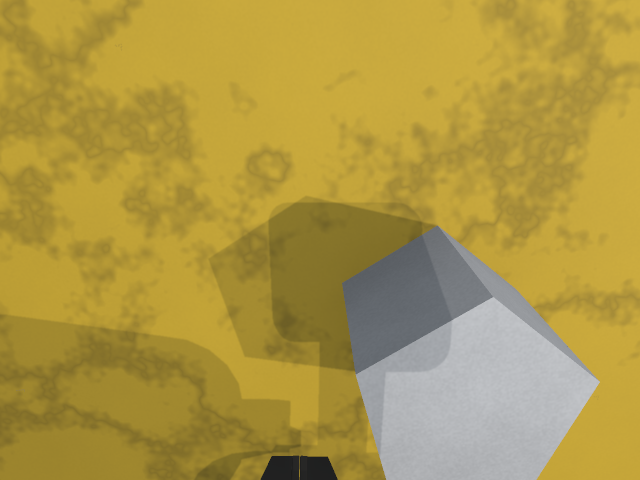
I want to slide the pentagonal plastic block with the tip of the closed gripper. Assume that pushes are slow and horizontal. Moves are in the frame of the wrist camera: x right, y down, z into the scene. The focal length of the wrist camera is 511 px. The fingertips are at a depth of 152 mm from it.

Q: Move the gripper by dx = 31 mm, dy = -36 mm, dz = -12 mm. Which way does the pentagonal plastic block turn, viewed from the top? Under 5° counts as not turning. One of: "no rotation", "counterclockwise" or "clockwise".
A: no rotation

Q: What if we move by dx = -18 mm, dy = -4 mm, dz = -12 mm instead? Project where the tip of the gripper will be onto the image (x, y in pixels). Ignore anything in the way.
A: [233, 466]

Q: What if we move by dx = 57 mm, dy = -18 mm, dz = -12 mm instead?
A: [504, 418]

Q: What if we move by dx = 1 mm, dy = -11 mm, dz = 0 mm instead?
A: [304, 426]

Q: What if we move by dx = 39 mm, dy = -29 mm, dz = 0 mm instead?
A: [432, 363]
